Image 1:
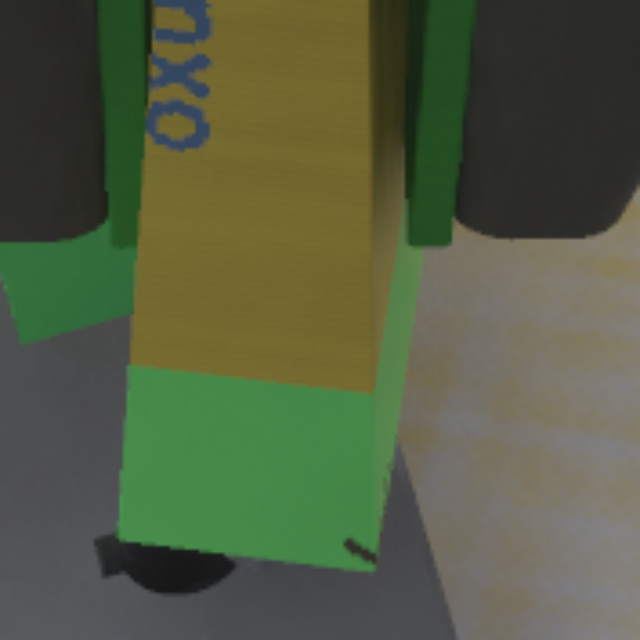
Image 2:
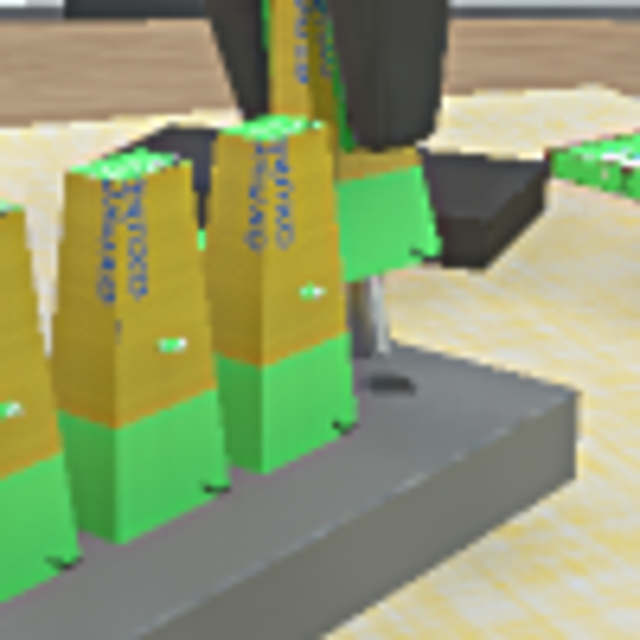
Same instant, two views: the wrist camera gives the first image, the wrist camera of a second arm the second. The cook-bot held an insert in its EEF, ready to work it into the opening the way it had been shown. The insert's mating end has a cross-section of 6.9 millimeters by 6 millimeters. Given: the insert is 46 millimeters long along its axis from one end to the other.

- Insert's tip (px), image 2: (367,351)
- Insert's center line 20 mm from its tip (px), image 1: (276,264)
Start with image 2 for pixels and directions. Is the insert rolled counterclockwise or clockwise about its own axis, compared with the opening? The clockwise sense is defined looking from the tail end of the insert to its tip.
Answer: Clockwise
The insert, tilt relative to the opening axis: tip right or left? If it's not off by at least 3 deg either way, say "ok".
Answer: Right
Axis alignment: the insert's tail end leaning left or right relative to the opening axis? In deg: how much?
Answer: 8 deg left
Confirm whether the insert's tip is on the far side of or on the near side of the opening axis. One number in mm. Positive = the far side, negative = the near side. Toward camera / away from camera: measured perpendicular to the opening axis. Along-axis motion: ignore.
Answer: 4.4
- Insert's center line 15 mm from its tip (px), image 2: (353,231)
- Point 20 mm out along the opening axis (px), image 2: (390,224)
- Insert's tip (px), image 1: (271,523)
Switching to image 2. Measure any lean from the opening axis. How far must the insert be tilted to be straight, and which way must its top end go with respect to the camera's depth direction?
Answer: 5 degrees, top end toward the camera
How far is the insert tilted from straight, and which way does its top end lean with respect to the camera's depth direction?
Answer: 5 degrees, top end away from the camera
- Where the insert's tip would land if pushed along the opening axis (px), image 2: (367,370)
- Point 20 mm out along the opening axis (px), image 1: (99,306)
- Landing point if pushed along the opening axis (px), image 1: (278,548)
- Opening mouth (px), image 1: (182,534)
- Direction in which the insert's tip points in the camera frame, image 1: [0.03, 0.46, 0.88]
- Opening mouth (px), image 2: (386,383)
